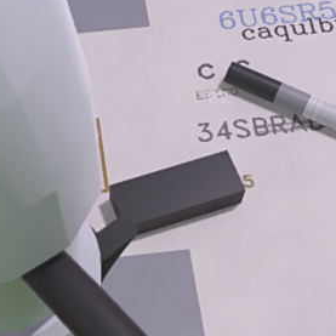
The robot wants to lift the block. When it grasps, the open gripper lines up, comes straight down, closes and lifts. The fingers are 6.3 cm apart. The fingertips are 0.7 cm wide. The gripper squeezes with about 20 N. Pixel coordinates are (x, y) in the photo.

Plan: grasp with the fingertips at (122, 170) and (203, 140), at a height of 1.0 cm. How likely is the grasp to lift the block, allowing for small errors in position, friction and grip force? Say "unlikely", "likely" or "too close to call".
unlikely
